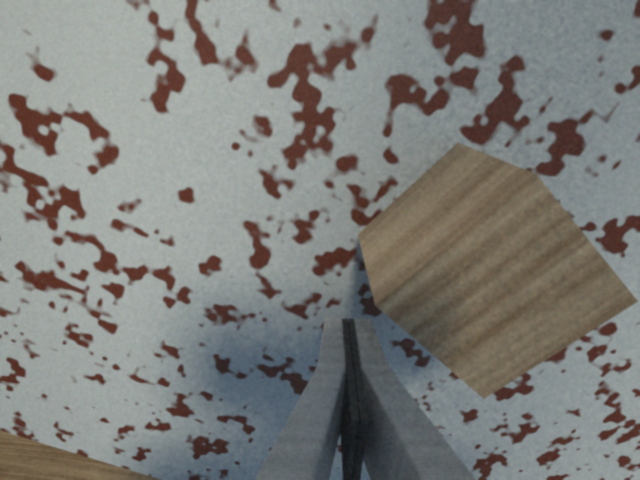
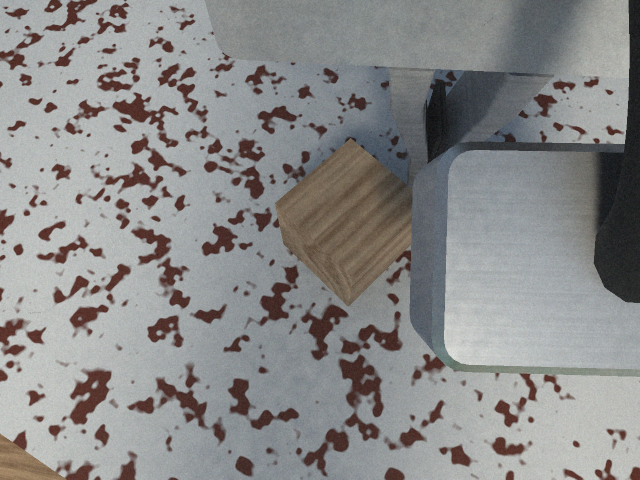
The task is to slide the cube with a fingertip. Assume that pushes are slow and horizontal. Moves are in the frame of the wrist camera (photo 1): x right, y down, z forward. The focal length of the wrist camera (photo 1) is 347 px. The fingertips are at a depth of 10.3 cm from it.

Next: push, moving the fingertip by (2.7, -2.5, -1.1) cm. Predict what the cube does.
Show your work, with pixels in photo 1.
The push goes from (345, 351) to (448, 268).
In photo 1, it goes mostly right.
The center of mass is at (469, 261). Projected to the push's height, it's at (465, 255).
The push's line passes through the center of mass.
Pushing right, through the center of mass, slides it with almost no turn.
Answer: It slides along with almost no turn.
